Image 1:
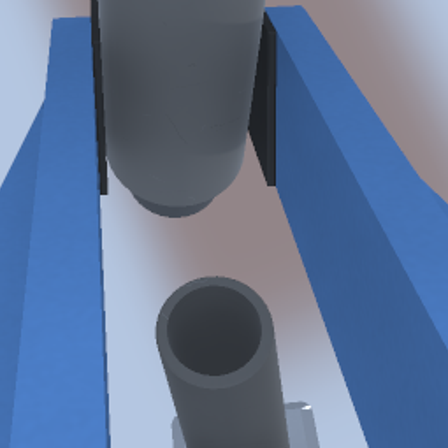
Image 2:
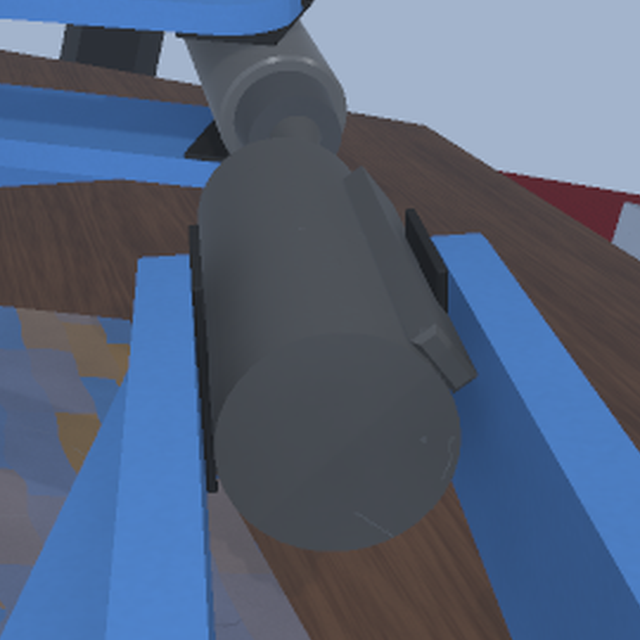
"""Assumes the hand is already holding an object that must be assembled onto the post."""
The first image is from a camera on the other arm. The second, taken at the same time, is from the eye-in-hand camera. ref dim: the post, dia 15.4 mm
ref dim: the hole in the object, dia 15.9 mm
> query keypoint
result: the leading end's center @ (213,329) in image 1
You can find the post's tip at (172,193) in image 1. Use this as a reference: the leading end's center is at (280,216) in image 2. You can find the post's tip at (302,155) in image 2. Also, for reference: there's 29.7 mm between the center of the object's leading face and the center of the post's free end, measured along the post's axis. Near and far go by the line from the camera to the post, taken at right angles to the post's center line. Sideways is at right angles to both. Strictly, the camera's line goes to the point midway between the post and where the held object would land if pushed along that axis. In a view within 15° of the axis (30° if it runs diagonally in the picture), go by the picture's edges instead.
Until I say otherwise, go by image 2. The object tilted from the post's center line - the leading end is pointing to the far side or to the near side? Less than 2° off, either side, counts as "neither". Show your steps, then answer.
Leading end at (280,216)
50 mm back along its center line: (331,419)
If it were straight, that would be at (395,485)
The difference has a component of 80.3 px to the near side
At about 9.28 px/mm, that's 80.3 / 9.28 = 8.7 mm
Its rear end leans asin(8.7 / 50) = 10° that way, so its leading end points to the far side
Answer: far side
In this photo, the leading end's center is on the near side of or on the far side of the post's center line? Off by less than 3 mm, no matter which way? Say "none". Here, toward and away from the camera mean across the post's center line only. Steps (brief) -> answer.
Image 2: leading end at (280,216), post at (302,155)
Image 1: leading end at (213,329), post at (172,193)
Let g be the gap along the axis, d the offset away from image 2's camera, and s the offset to the right in image 2
s ≈ -5.9 mm
In image 2 it looks 5.4 mm out along the axis: 0.47 g + 0.88 d + 0.03 s = 5.4
In image 1 it looks 21.5 mm out along the axis: 0.49 g - 0.2 d - 0.85 s = 21.5
Solving: g = 29.7 mm, d = -9.5 mm
Answer: near side
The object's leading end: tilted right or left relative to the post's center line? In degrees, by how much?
3° right
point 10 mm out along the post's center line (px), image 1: (171,225)
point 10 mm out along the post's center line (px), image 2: (318,186)
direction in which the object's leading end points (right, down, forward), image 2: [-0.02, -0.32, 0.95]
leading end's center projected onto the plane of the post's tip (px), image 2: (238,118)
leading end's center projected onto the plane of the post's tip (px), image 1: (224,245)
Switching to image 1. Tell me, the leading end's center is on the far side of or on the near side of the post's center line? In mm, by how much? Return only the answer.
7.5 mm to the near side
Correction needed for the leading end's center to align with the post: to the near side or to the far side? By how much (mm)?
7.5 mm to the far side
